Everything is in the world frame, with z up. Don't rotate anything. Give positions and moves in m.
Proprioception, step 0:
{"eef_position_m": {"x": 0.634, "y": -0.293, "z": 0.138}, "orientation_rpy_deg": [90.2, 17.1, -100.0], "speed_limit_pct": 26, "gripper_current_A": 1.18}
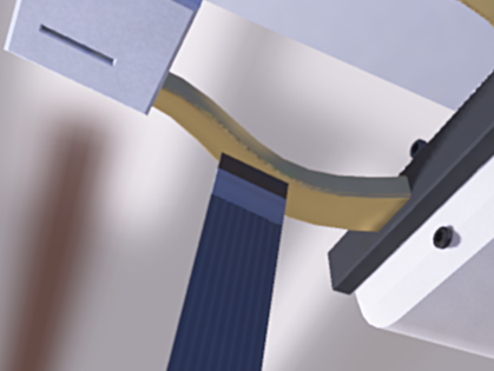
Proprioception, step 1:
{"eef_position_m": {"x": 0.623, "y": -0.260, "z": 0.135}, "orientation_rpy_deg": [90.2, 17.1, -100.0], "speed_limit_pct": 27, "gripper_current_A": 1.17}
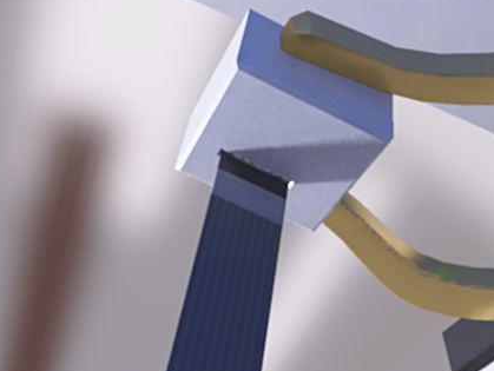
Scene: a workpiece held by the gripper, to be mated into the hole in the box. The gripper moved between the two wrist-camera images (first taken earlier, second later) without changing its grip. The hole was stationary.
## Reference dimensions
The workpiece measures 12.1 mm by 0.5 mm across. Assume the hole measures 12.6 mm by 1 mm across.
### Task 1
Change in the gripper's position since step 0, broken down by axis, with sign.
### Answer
{"x": -0.011, "y": 0.033, "z": -0.003}
